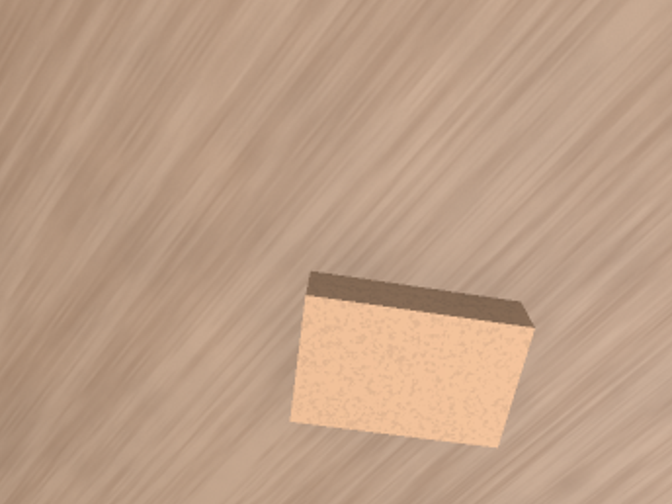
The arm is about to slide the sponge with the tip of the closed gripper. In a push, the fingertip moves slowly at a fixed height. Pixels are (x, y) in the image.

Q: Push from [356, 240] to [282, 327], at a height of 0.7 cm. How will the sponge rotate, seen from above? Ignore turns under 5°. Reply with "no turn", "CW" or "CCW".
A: CCW
